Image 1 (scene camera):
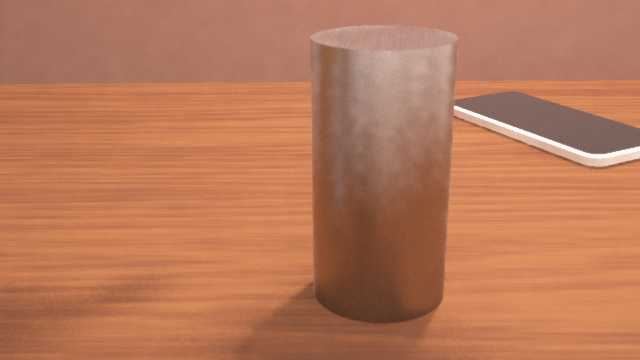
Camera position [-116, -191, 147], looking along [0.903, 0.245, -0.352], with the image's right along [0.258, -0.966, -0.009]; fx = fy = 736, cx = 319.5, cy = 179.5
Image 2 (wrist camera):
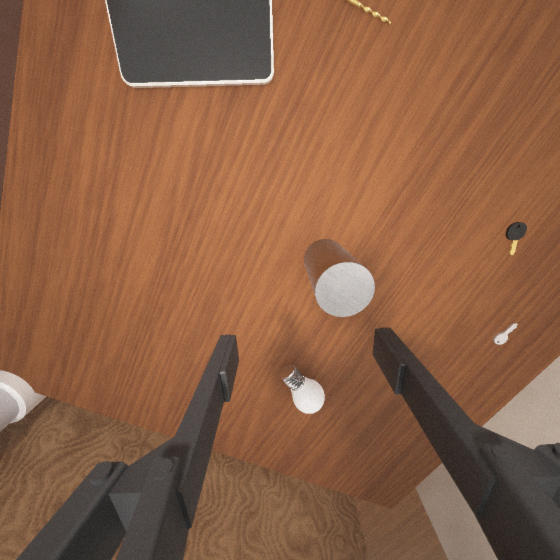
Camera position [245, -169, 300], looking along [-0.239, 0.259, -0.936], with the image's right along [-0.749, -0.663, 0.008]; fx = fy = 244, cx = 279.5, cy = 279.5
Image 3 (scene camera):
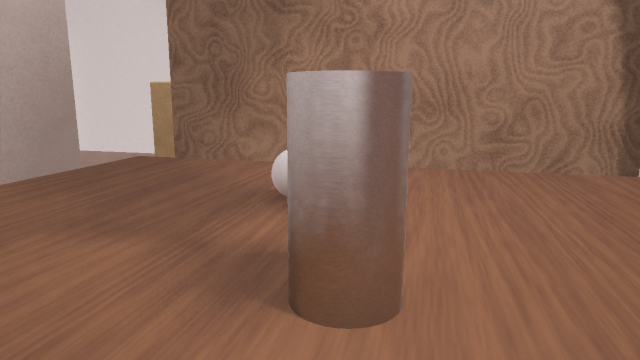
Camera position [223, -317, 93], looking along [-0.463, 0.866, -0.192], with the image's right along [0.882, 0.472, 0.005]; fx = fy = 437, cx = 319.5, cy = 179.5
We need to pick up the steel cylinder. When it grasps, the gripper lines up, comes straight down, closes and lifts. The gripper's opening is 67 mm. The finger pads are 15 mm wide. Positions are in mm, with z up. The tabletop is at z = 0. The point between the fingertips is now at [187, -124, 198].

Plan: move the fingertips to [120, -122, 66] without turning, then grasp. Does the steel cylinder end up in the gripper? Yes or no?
No
